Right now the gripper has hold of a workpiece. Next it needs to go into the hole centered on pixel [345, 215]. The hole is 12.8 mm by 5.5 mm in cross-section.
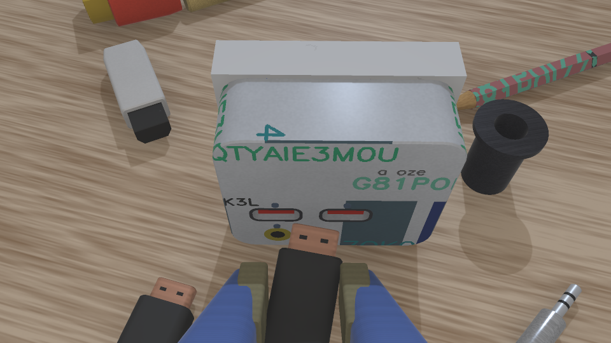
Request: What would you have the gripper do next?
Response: Tilt the workpiece's back end 11.3° right and 17.5° toward the camera, pivoting on its leading end. Shift the workpiece 8 mm right and 4 mm away from the camera. Then push it straight in.
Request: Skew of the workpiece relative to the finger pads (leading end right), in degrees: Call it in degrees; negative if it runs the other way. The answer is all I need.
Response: 10.2
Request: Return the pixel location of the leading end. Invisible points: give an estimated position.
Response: (316, 228)
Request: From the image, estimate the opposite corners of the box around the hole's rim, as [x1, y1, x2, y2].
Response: [322, 210, 369, 220]
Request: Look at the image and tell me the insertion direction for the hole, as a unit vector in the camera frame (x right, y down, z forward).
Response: [0.01, -0.83, 0.56]
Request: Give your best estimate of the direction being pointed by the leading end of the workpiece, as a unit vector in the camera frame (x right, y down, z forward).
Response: [0.18, -0.95, 0.27]
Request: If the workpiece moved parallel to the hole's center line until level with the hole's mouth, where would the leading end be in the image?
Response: (315, 208)
